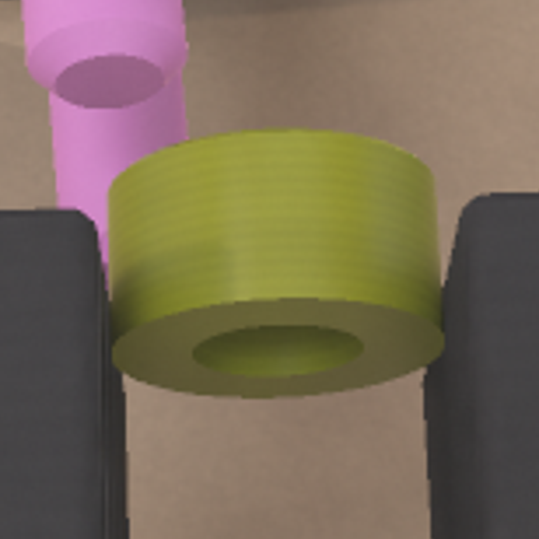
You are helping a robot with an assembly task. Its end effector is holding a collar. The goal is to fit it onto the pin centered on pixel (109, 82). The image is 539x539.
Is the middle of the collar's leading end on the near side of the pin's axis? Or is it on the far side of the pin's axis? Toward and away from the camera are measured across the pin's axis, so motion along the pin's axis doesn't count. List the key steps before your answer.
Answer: Leading end at [271, 188], pin at [109, 82]
Gap along the axis ≈ 2.8 mm
Pushed straight on, it lands at [264, 131]
Its miss has a component of 64.0 px to the far side
Scale that way ≈ 11.29 px/mm
Offset = 64.0 / 11.29 = 5.7 mm
Final answer: Far side

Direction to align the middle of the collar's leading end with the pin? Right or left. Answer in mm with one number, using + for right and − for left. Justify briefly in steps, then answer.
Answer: Leading end at [271, 188], pin at [109, 82]
Gap along the axis ≈ 2.8 mm
Pushed straight on, it lands at [264, 131]
Its miss has a component of 149.5 px right
Scale that way ≈ 23.41 px/mm
Offset = 149.5 / 23.41 = 6.4 mm
Final answer: -6.4

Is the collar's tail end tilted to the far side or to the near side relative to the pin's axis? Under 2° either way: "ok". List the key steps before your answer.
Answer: If it were straight, the collar would be seen about 63° from end-on
It's seen about 69° from end-on
Its tail end leans 69 - 63 = 6° to the far side, so its leading end points to the near side
Final answer: Far side

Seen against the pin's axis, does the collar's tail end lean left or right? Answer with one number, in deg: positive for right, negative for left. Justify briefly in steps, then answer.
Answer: Leading end at [271, 188]
10 mm back along its center line: [280, 409]
If it were straight, that would be at [295, 400]
The difference has a component of 15.0 px left
At about 23.7 px/mm, that's 15.0 / 23.7 = 0.6 mm
Its tail end leans asin(0.6 / 10) = 3° that way, so its leading end points right
Final answer: -3

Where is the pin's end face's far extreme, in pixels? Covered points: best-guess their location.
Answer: [113, 108]

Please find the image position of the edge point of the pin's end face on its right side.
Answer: [163, 77]

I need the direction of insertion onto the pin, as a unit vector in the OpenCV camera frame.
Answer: [-0.10, -0.93, 0.36]
